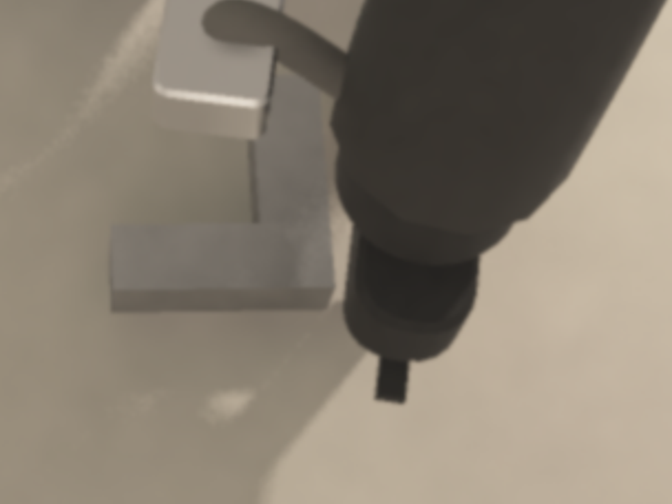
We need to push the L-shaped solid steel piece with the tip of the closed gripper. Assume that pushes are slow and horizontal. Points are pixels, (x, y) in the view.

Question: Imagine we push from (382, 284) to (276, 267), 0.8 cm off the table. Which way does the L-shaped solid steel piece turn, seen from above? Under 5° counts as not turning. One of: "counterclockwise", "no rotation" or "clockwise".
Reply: clockwise
